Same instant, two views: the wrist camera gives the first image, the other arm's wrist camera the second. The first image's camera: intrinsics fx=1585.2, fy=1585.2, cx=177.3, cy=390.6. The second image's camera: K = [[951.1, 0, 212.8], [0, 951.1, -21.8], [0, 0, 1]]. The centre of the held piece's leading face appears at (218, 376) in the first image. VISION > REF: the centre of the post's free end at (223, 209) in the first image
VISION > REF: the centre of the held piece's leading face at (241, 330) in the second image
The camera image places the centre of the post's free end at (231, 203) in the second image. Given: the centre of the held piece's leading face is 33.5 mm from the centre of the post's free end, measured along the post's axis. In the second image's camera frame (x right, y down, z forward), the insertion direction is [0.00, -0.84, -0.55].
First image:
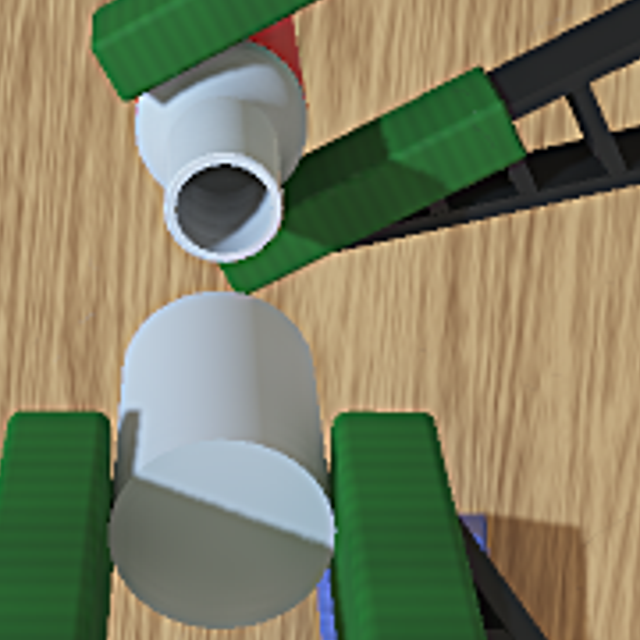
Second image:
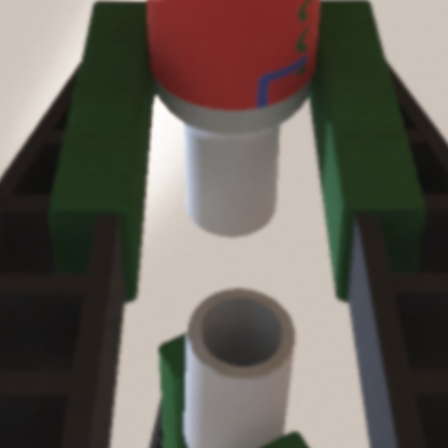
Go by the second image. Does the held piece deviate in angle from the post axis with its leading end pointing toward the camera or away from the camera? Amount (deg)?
1° away
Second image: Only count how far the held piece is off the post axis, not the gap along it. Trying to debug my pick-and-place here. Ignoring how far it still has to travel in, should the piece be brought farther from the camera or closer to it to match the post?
Closer
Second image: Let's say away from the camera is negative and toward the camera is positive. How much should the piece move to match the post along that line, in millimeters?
+2.2 mm
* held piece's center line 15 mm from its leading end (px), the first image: (220, 454)
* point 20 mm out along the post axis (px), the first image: (225, 288)
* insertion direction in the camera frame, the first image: [0.01, -0.52, 0.86]
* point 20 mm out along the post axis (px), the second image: (230, 289)
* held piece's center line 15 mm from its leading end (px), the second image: (237, 384)
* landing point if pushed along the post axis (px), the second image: (244, 193)
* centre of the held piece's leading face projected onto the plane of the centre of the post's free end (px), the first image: (216, 231)
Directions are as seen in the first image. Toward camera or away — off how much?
2.8 mm away from the camera.
